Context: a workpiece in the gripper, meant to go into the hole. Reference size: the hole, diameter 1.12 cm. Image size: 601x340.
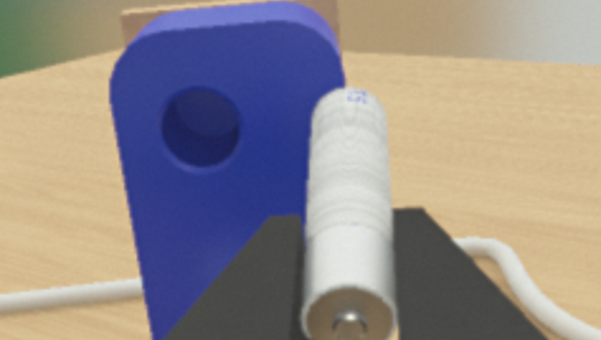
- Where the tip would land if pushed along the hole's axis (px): (348, 116)
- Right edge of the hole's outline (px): (239, 130)
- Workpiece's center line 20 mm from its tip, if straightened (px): (357, 157)
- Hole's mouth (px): (200, 130)
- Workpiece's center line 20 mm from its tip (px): (349, 198)
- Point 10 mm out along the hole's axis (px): (193, 148)
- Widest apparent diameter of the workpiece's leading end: 71 px
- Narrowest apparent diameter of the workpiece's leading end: 63 px
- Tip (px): (349, 120)
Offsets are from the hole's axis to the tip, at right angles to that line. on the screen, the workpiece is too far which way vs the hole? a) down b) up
b
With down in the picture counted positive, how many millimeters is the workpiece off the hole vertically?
-1.8 mm
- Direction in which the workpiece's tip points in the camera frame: [0.00, -0.63, 0.78]
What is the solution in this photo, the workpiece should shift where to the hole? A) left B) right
A
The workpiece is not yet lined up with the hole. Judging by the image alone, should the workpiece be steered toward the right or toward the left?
Toward the left
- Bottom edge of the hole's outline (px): (202, 168)
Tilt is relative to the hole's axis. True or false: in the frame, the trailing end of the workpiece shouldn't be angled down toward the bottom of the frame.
True
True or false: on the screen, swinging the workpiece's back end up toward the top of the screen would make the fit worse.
False
